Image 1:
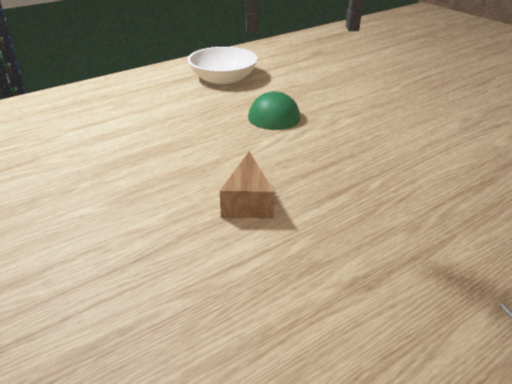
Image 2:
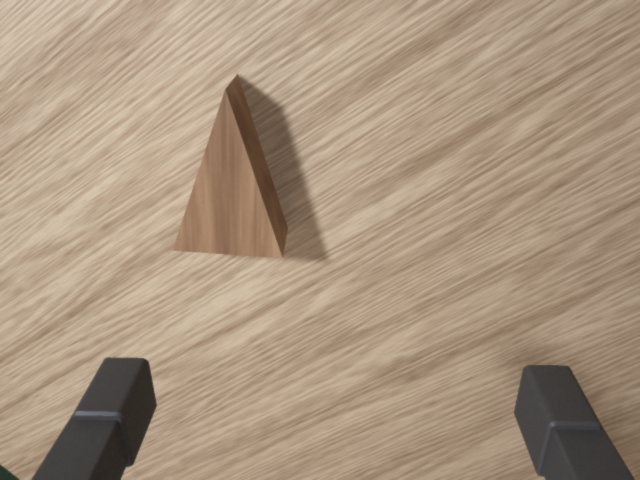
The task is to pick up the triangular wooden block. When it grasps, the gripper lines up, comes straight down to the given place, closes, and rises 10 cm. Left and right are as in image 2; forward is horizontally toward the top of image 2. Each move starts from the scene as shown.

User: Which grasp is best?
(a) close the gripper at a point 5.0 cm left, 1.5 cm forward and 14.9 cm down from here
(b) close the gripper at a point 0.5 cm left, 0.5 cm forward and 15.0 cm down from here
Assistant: (a)

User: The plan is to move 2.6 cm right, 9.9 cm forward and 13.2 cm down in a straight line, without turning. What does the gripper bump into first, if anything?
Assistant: Nothing

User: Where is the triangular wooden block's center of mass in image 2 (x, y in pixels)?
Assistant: (232, 190)

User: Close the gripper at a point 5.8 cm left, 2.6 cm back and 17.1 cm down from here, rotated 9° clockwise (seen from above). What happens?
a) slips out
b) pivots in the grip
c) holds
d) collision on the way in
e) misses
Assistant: d

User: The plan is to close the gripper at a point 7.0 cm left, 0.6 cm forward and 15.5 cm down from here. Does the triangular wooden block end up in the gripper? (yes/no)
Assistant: yes

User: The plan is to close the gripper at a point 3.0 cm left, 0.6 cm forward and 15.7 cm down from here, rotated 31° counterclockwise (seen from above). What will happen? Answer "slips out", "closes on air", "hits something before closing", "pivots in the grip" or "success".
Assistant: hits something before closing

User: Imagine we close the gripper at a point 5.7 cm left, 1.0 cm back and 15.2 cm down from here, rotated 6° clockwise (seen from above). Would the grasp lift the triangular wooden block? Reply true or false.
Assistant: true

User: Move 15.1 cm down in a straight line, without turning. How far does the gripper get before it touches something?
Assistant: About 13.6 cm

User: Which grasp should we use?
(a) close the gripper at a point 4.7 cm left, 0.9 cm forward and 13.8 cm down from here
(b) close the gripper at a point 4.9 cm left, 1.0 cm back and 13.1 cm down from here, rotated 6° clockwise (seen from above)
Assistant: (a)

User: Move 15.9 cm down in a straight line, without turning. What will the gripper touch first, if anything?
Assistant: The triangular wooden block

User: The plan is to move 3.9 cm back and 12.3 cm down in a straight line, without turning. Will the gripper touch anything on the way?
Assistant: No.
